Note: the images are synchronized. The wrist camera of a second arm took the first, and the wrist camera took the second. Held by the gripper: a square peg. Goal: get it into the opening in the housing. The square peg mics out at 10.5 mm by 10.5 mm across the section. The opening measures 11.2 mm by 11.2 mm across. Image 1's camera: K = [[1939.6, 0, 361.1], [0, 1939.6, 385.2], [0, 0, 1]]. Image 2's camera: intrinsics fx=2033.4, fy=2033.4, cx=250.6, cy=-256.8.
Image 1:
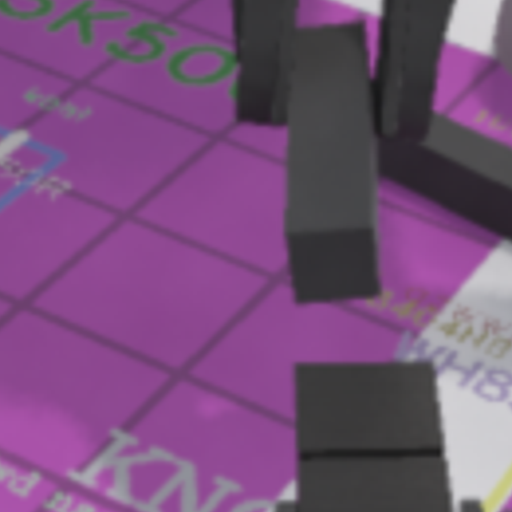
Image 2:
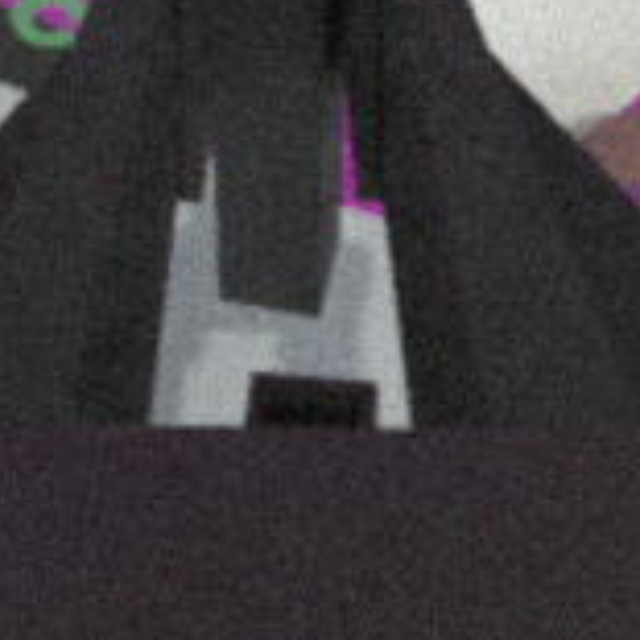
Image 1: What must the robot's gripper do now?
Roll the square peg 6 deg counterclockwise, as seen from its back end. Shift the square peg 2 mm right and 1 mm farther from the camera. Then guide it straight in.
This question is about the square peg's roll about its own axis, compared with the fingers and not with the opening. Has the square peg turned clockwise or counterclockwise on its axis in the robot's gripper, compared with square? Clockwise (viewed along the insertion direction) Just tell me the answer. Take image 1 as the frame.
clockwise
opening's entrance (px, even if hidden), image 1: x=363, y=415
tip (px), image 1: x=333, y=266
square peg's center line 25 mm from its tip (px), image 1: x=332, y=156
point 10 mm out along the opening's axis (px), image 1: x=359, y=360
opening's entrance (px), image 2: x=308, y=429
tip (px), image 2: x=280, y=268
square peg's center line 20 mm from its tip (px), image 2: x=280, y=142
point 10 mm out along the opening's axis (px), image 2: x=306, y=375
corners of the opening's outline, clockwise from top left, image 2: x=264, y=382, x=362, y=391, x=353, y=479, x=251, y=469
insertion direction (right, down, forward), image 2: [0.04, 0.79, 0.61]
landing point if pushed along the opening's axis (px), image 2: x=287, y=431
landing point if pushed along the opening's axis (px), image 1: x=342, y=412
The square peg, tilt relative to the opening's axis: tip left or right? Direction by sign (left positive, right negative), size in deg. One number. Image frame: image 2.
2
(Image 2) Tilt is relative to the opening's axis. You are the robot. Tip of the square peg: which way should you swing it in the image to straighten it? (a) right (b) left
a
